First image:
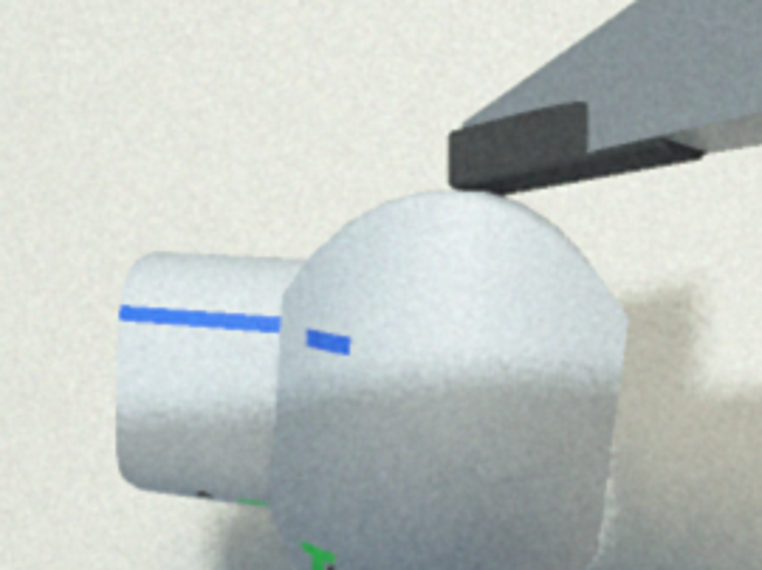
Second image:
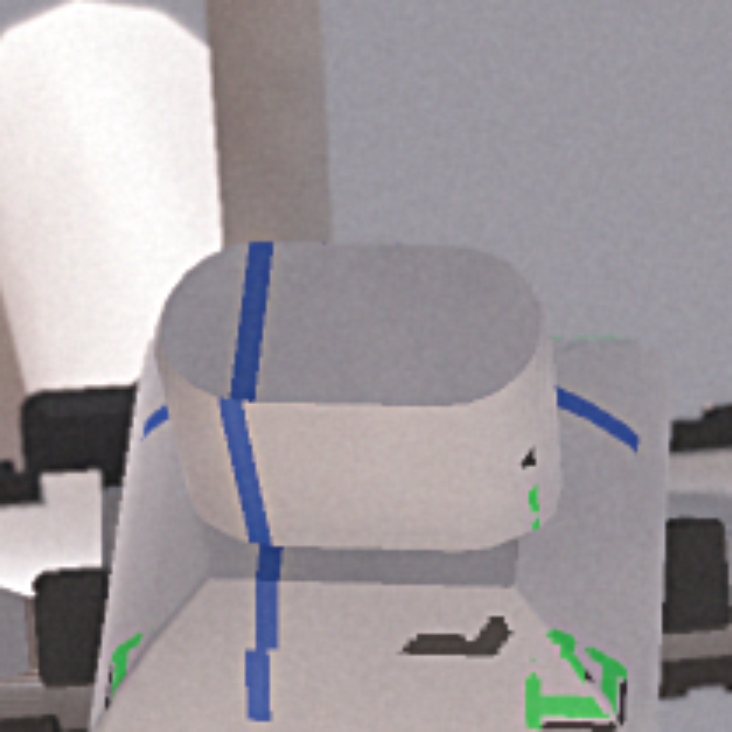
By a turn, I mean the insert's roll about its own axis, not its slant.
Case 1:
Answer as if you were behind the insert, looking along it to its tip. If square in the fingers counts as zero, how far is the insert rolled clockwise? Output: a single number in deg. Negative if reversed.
-11
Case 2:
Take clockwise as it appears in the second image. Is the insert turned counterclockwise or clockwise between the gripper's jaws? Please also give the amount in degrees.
11° clockwise
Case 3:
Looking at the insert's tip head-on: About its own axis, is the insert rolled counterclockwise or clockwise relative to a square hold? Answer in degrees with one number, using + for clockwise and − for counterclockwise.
11
